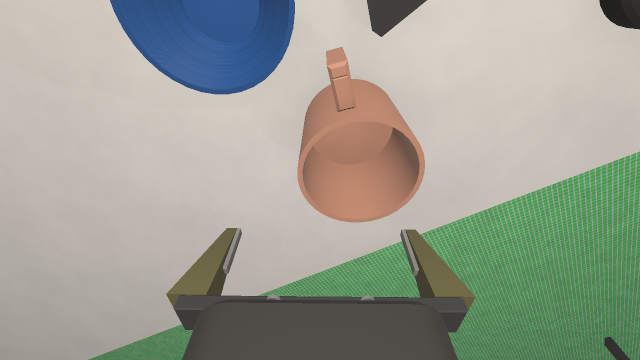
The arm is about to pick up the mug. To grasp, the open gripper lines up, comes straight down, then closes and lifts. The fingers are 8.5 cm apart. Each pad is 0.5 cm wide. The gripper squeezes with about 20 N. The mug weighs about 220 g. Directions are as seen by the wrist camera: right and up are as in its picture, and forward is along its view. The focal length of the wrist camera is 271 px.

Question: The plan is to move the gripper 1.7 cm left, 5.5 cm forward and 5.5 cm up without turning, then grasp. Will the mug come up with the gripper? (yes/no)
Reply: yes

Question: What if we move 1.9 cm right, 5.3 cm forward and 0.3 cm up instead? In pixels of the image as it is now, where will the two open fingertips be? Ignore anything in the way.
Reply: (288, 212) and (404, 213)
